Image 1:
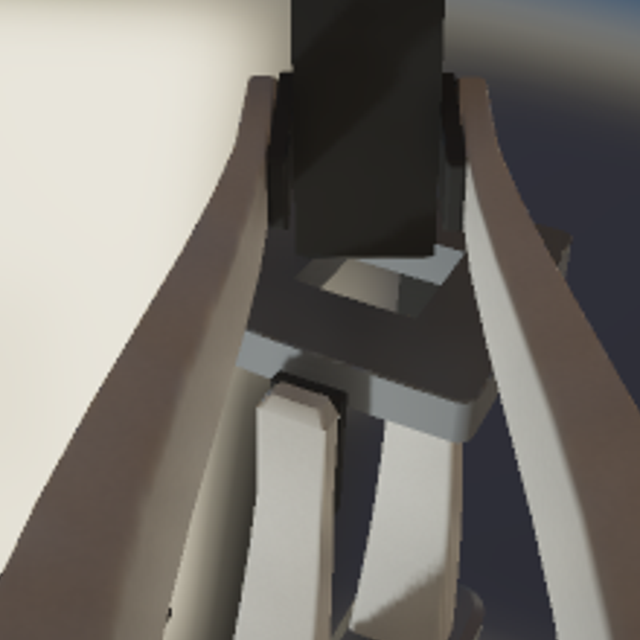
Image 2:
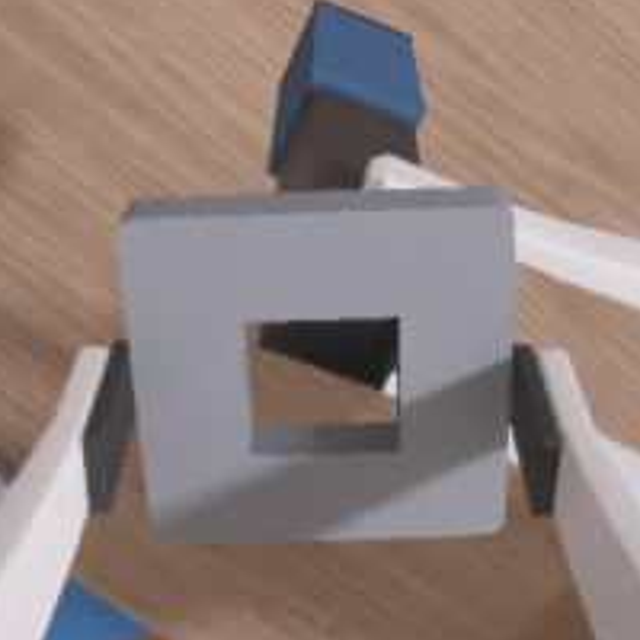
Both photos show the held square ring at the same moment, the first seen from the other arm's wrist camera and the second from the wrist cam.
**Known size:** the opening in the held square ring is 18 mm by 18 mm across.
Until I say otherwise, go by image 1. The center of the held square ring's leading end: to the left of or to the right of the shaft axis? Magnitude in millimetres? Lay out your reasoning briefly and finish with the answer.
Leading end at (381, 266), shaft at (365, 229)
Gap along the axis ≈ 7.5 mm
Pushed straight on, it lands at (382, 221)
Its miss has a component of 16.7 px to the right
Scale that way ≈ 7.43 px/mm
Offset = 16.7 / 7.43 = 2.2 mm
So: 2.2 mm right

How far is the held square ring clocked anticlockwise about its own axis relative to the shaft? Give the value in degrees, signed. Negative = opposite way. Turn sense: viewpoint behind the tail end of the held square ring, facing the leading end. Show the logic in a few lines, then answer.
Across its leading end, its midline runs from (245, 223) to (531, 309)
Matched to the shaft, that would run from (224, 257) to (537, 271)
So it's rolled about 25° anticlockwise
So: 25

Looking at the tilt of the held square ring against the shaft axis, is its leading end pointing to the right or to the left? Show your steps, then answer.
Leading end at (381, 266)
10 mm back along its center line: (377, 322)
If it were straight, that would be at (380, 323)
The difference has a component of 3.3 px to the left
At about 6.99 px/mm, that's 3.3 / 6.99 = 0.5 mm
Its tail end leans asin(0.5 / 10) = 3° that way, so its leading end points to the right
So: right

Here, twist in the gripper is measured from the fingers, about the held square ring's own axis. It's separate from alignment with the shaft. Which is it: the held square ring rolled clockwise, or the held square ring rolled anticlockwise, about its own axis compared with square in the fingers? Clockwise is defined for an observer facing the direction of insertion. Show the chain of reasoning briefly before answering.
Across its leading end, its midline runs from (245, 223) to (531, 309)
Square in the fingers, that would run from (242, 226) to (533, 306)
So it's rolled about 2° anticlockwise
So: anticlockwise

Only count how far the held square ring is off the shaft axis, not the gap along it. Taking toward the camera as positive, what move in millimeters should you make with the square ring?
2.3 mm

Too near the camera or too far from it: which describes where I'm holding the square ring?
Too far from it.
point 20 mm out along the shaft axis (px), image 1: (364, 346)
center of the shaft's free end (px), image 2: (347, 322)
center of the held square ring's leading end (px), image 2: (322, 361)
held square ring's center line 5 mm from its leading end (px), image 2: (322, 381)
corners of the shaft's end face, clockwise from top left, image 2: (316, 254), (423, 295), (376, 385), (272, 347)
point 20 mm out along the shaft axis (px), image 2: (347, 410)
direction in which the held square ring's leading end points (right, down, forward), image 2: [0.03, -0.38, 0.93]
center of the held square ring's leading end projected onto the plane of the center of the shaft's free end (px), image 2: (323, 330)
